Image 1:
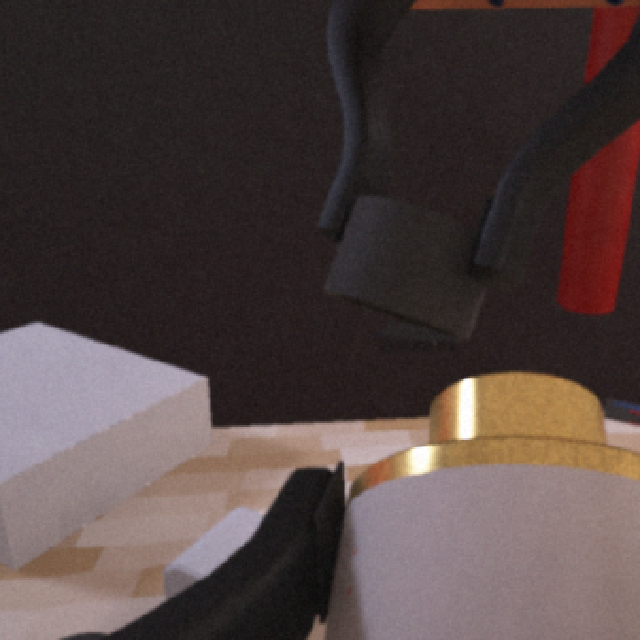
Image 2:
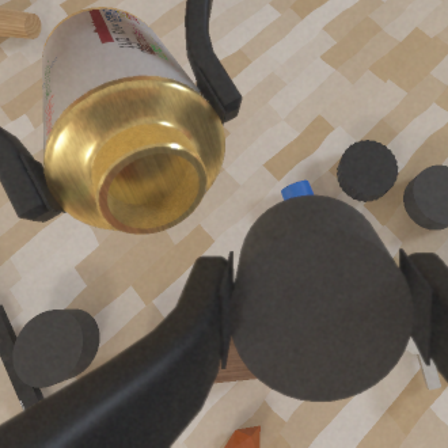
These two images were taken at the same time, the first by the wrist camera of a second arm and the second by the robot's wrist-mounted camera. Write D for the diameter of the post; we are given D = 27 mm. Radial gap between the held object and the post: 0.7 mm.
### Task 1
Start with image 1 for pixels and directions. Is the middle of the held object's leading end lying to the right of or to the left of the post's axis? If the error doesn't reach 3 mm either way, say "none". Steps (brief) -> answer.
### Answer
Leading end at (396, 316), post at (515, 414)
Gap along the axis ≈ 29.9 mm
Pushed straight on, it lands at (378, 449)
Its miss has a component of 134.4 px left
Scale that way ≈ 5.9 px/mm
Offset = 134.4 / 5.9 = 22.8 mm
Answer: left
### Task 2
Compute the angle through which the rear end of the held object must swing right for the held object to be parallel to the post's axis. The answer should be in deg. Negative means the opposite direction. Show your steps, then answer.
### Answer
Leading end at (396, 316)
20 mm back along its center line: (427, 229)
If it were straight, that would be at (406, 247)
The difference has a component of 22.6 px right
At about 4.4 px/mm, that's 22.6 / 4.4 = 5.1 mm
Its rear end leans asin(5.1 / 20) = 15° that way, so its leading end points left
Answer: -15
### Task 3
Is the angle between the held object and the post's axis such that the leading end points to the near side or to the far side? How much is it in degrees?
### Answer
32° to the far side
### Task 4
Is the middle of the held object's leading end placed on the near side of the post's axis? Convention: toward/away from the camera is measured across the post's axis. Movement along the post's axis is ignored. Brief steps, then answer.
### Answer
Image 1: leading end at (396, 316), post at (515, 414)
Image 2: leading end at (311, 264), post at (155, 192)
Let g be the gap along the axis, d the offset away from image 1's camera, and s the offset to the right in image 1
s ≈ -22.8 mm
In image 1 it looks 20.4 mm out along the axis: 0.89 g - 0.44 d - 0.06 s = 20.4
In image 2 it looks 28.2 mm out along the axis: 0.62 g + 0.77 d + 0.16 s = 28.2
Solving: g = 29.9 mm, d = 17.3 mm
Answer: no
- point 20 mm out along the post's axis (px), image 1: (513, 312)
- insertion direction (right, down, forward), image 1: [-0.04, 0.77, -0.63]
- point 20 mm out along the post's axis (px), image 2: (176, 247)
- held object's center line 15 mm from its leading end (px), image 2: (318, 300)
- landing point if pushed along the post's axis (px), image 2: (257, 188)
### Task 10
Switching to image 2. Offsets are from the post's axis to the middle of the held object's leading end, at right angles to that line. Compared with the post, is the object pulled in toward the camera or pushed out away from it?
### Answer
Pushed out
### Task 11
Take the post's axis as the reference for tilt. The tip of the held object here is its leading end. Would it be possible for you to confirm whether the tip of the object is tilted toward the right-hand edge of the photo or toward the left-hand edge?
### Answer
It is tilted toward the right-hand edge.
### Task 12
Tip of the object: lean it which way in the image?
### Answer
Left
